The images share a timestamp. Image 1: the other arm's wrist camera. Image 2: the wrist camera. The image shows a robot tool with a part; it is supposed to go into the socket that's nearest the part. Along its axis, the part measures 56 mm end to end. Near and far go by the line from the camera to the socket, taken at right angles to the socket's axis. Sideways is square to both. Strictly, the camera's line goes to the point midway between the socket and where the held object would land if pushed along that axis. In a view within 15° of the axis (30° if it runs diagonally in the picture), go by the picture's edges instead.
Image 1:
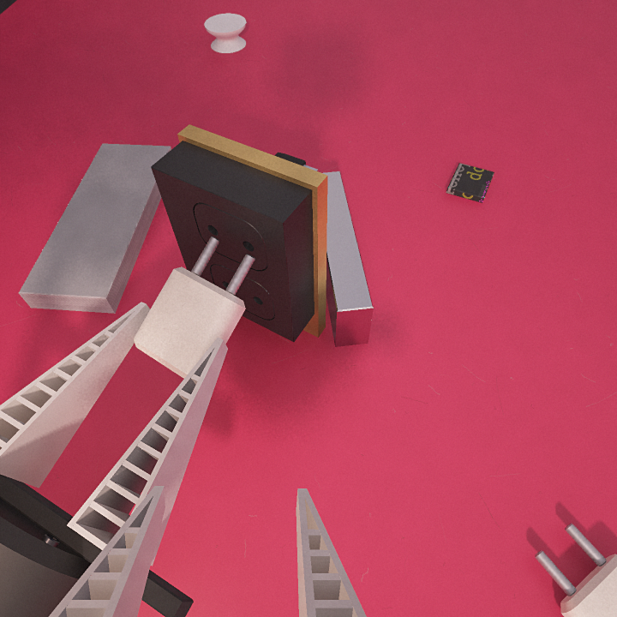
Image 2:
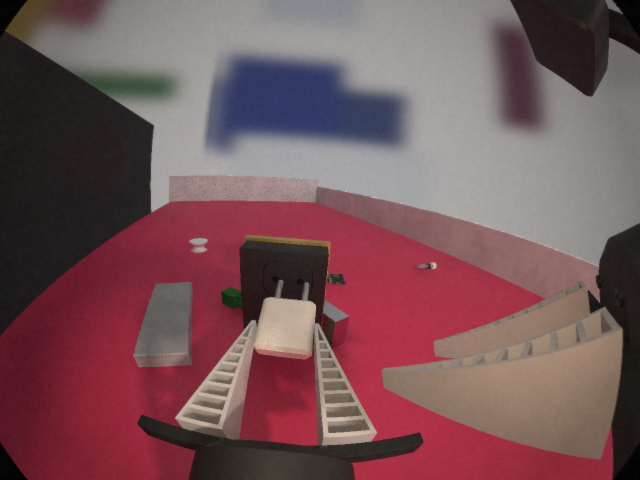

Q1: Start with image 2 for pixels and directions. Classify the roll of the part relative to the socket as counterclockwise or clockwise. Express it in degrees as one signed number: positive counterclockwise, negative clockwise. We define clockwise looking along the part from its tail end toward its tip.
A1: 1
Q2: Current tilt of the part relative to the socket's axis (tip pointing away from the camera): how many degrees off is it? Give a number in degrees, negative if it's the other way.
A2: -26
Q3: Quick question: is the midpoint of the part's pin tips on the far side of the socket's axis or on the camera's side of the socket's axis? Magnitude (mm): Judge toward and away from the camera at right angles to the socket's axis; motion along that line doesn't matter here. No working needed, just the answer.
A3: 2.1 mm to the camera's side
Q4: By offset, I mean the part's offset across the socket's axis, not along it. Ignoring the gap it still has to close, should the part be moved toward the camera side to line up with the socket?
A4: No
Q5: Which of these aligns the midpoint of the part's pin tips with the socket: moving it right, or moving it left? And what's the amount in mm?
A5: 4.7 mm left
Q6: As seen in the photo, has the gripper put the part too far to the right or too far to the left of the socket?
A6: It has put it too far to the right.
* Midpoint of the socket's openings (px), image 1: (230, 238)
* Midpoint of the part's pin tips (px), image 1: (233, 247)
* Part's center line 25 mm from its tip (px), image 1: (203, 298)
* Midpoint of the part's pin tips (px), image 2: (293, 282)
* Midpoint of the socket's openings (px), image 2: (287, 280)
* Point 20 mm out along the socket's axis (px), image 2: (284, 293)
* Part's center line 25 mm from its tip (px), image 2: (288, 311)
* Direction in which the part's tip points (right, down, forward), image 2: [0.06, -0.66, 0.75]
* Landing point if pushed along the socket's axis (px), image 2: (294, 279)
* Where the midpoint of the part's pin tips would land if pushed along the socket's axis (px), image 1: (239, 240)
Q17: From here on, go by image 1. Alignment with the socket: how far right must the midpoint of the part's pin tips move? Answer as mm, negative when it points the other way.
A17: -3.4
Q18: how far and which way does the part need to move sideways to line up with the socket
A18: 3.4 mm left
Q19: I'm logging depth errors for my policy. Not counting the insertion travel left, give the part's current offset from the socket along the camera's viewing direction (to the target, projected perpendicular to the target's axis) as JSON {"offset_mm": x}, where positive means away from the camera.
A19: {"offset_mm": -3.9}
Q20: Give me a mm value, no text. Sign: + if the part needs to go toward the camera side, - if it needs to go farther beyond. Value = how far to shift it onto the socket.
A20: -3.9
